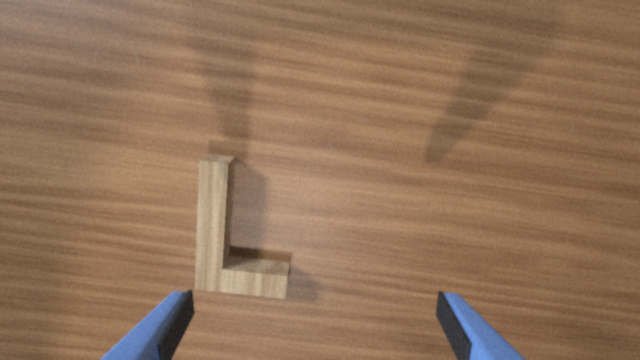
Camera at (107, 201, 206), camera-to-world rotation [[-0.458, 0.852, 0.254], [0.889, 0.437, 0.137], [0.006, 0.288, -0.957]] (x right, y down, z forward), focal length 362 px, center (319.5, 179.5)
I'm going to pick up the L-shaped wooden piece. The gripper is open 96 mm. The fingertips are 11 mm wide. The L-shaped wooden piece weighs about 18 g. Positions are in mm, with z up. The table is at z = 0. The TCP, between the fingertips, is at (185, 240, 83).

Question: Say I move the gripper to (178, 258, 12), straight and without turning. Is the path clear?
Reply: Yes.

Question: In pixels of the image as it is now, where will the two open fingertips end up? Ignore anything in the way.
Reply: (266, 229) and (430, 230)

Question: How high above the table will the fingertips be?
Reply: 12 mm
